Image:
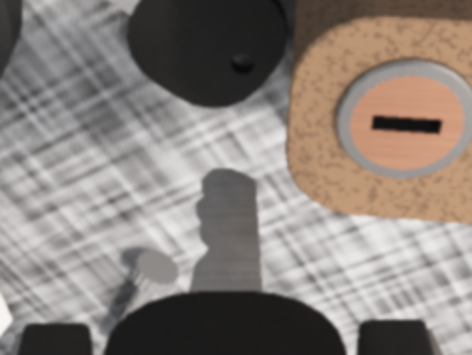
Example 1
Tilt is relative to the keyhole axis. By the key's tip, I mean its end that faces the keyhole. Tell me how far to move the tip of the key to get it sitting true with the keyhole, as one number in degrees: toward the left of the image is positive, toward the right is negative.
-6.1°
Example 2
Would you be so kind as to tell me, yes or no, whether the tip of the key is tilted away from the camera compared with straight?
Yes
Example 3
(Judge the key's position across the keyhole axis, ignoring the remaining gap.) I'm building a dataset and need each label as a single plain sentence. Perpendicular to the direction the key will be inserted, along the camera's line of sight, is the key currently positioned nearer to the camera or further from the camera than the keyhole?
It is positioned further from the camera.
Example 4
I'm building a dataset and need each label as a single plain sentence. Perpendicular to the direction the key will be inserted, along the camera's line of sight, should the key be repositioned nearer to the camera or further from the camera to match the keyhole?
It should be repositioned nearer to the camera.
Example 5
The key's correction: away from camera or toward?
Toward the camera.
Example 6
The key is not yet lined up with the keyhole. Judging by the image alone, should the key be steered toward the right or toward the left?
Toward the right
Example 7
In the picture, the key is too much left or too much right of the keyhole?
Too much left
